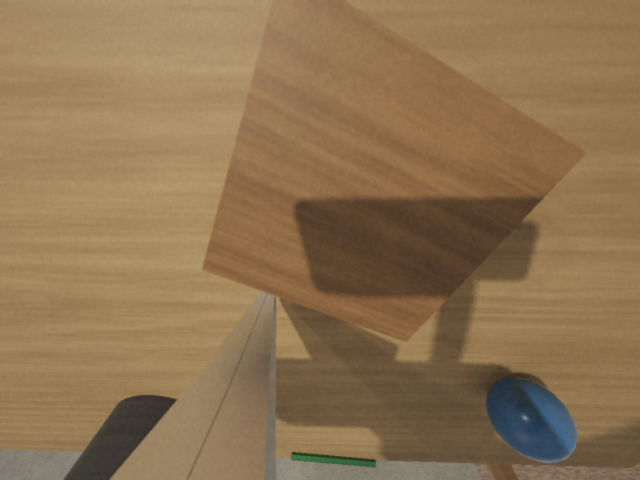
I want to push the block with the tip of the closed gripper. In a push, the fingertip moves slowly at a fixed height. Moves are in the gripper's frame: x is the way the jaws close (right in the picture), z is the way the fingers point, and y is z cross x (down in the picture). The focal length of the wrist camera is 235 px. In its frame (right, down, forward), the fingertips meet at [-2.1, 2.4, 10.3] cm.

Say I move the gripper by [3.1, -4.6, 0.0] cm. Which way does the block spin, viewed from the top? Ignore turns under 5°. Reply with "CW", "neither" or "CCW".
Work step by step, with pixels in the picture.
The push goes from [270, 295] to [349, 193].
In the picture, it goes mostly up.
The center of mass is at [357, 196]. Projected to the push's height, it's at [354, 187].
The push's line passes through the center of mass.
Pushing up, through the center of mass, slides it with almost no turn.
Answer: neither
